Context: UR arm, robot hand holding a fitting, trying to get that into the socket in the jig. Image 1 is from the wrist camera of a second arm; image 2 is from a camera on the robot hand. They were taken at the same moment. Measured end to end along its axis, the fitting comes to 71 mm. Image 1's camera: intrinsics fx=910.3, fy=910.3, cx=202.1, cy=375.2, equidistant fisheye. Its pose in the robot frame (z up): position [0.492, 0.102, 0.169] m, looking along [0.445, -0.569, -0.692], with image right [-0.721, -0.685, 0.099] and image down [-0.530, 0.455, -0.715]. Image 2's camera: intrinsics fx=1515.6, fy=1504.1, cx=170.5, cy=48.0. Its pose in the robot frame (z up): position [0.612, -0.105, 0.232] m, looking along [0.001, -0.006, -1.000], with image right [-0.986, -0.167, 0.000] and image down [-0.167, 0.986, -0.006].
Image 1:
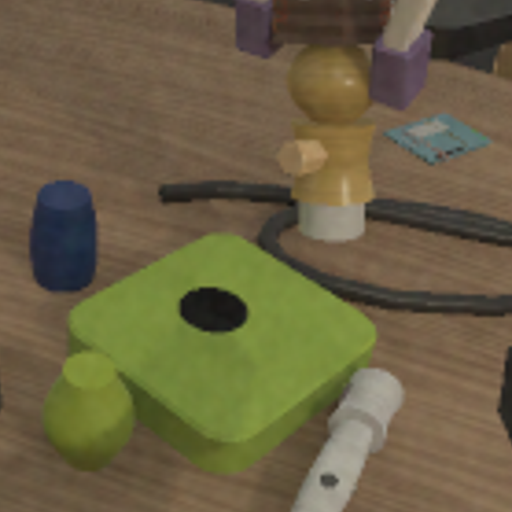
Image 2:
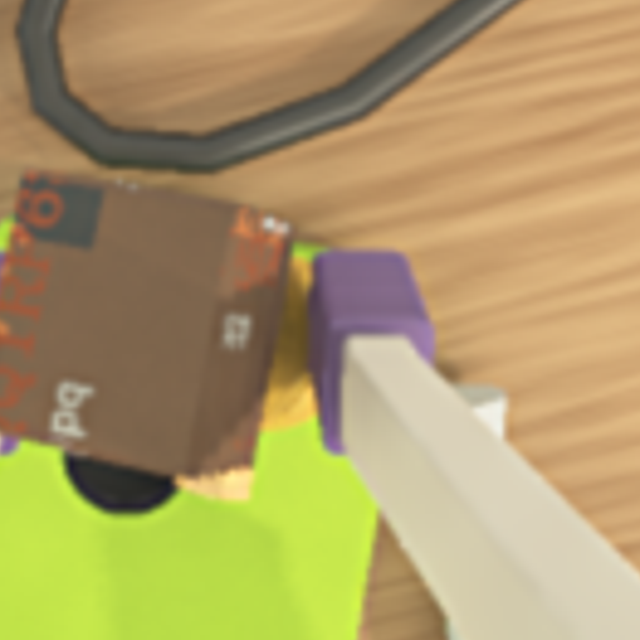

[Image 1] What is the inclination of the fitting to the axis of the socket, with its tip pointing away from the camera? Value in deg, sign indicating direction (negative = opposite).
-18
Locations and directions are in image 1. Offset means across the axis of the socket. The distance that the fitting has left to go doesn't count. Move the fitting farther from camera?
No
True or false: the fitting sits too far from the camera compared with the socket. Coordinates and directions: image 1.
True
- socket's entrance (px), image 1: (213,309)
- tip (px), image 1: (332,232)
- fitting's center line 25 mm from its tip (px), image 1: (333,137)
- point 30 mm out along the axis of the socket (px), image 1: (226,217)
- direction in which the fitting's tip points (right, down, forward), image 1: [0.03, 0.91, 0.42]
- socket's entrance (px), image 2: (127,451)
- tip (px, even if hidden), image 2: (282,341)
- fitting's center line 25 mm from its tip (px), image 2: (233,335)
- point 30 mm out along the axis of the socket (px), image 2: (120,514)
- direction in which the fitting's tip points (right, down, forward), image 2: [0.29, 0.21, 0.93]
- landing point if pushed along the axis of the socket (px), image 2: (269,309)
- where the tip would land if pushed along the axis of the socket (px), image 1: (315,304)
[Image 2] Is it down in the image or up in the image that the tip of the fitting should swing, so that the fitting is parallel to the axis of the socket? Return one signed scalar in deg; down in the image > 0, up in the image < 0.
-12
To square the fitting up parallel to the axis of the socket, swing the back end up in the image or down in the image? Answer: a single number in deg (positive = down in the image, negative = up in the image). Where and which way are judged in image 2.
+12
